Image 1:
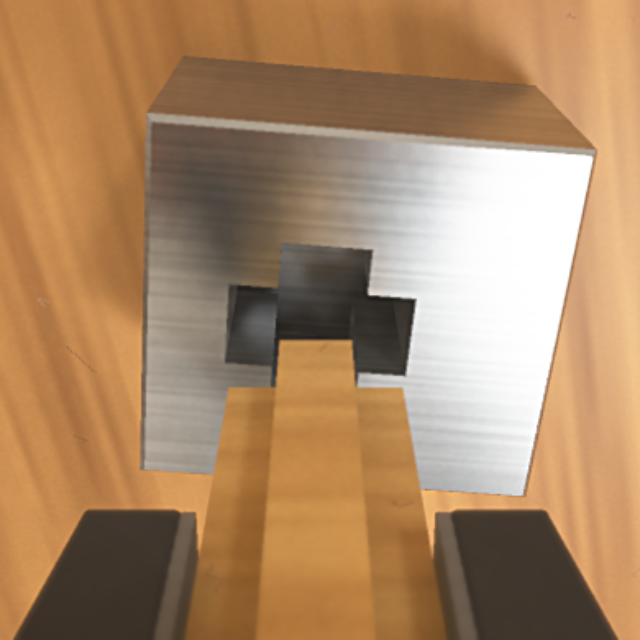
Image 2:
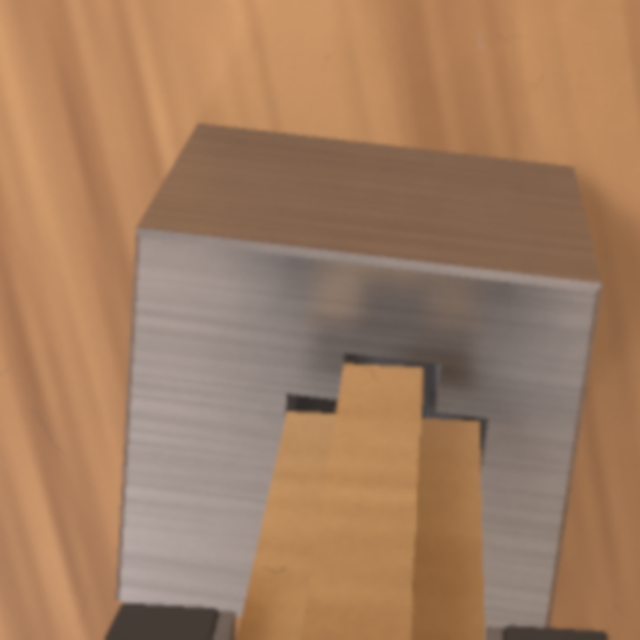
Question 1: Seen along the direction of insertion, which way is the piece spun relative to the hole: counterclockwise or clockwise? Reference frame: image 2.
It's spun counterclockwise.
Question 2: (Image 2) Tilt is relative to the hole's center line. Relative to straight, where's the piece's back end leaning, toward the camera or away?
It's leaning away from the camera.
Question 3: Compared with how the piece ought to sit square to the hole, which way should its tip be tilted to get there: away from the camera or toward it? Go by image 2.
Away from the camera
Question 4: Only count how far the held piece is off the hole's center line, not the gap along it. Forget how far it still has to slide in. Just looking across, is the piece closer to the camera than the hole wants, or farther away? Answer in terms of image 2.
closer
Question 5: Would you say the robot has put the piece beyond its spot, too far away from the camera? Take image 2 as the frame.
No
